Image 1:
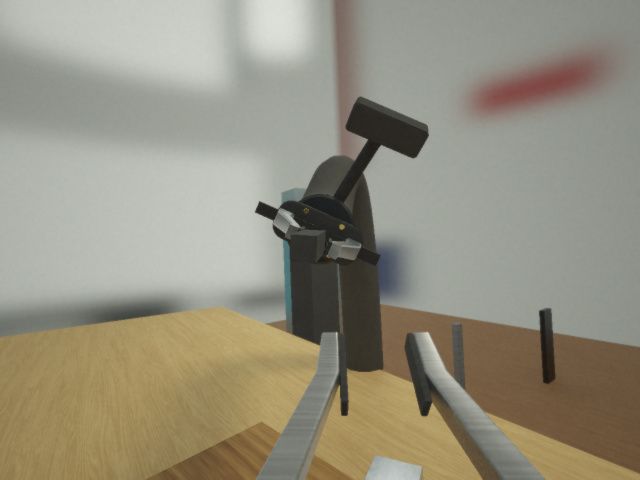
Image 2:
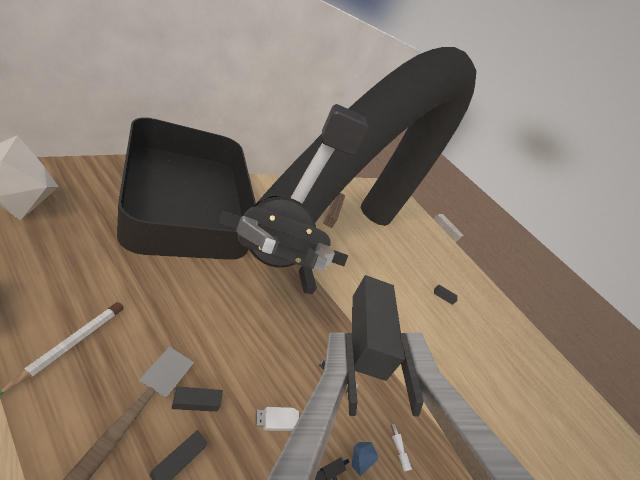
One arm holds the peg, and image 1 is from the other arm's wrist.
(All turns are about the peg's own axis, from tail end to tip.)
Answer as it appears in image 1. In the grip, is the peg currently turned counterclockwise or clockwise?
counterclockwise
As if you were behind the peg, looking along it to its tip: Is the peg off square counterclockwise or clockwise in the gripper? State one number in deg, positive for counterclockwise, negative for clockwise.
-21
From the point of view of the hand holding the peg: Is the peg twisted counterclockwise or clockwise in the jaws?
clockwise
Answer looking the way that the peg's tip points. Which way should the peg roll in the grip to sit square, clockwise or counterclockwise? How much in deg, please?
counterclockwise, 21°
